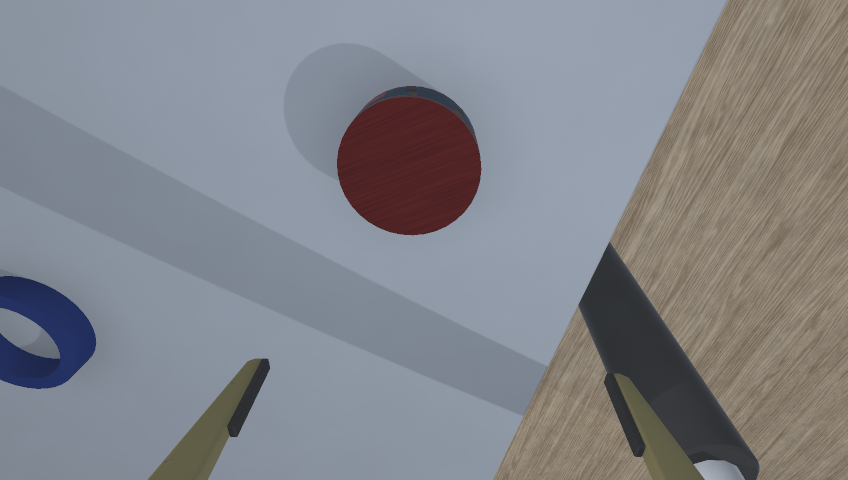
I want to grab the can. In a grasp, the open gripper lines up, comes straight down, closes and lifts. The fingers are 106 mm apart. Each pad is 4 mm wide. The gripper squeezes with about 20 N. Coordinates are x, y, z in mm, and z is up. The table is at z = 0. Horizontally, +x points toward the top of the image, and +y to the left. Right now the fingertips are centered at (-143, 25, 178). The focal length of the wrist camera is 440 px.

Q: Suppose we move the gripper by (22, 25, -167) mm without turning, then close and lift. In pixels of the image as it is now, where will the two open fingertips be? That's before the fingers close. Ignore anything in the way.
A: (318, 145) and (486, 149)

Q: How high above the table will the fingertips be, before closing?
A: 11 mm

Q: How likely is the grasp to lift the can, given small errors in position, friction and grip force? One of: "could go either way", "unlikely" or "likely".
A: likely
